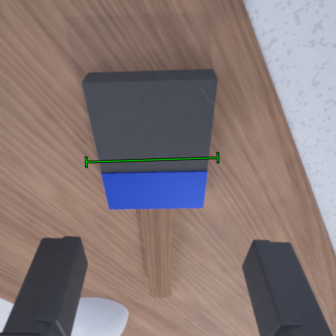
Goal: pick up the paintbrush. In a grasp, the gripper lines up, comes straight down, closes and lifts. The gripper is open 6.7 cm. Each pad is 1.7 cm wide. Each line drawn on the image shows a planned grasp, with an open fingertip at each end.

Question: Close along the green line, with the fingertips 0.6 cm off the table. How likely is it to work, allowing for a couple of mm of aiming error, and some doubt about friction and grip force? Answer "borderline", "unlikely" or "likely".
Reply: likely
